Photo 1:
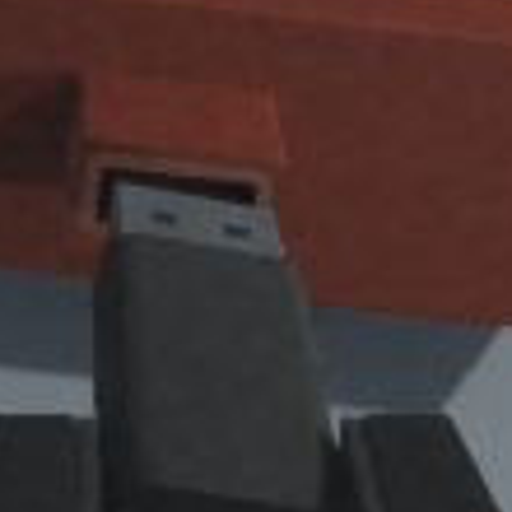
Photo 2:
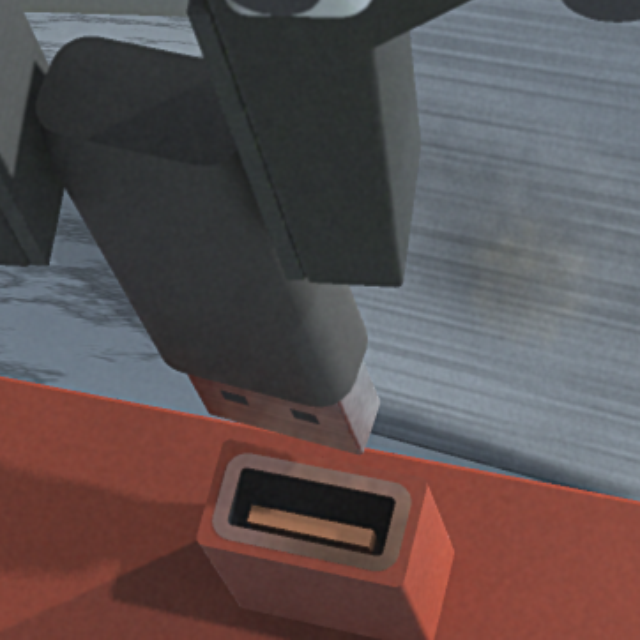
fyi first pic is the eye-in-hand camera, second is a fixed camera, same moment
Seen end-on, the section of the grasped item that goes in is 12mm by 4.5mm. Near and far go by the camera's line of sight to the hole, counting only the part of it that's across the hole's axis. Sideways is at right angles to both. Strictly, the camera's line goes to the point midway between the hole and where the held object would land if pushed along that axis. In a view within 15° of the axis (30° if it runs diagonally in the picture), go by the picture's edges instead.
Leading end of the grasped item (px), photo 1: [189, 223]
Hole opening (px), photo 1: [175, 203]
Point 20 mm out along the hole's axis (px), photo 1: [185, 308]
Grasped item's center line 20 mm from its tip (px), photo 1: [202, 338]
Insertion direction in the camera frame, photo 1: [0.01, -0.46, 0.89]
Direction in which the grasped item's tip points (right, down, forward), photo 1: [0.00, -0.46, 0.89]
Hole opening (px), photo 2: [310, 511]
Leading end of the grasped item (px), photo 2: [293, 407]
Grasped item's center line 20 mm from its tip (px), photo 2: [240, 297]
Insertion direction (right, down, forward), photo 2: [0.31, 0.46, 0.83]
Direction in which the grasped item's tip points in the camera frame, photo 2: [0.31, 0.46, 0.83]
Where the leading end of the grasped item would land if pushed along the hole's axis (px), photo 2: [323, 468]
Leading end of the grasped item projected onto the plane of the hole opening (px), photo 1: [183, 160]
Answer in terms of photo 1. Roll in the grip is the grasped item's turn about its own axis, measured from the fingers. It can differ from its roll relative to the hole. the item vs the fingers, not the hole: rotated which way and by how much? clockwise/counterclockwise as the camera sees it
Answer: clockwise, 11.1°
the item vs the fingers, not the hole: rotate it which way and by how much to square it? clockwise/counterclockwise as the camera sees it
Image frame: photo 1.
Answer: counterclockwise, 11.1°
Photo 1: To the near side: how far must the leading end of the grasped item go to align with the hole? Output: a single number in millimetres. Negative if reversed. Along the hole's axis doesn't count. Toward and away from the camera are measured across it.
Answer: -3
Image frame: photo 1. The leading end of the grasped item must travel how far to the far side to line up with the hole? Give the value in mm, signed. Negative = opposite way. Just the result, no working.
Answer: +3
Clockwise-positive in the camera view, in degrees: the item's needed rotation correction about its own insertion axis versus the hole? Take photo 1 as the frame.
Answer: -4.1°
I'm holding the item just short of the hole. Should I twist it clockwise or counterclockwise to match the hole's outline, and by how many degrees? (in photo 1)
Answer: Counterclockwise, 4.1 degrees.
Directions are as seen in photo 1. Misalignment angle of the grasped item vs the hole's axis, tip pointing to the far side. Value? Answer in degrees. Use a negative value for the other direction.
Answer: 0.0
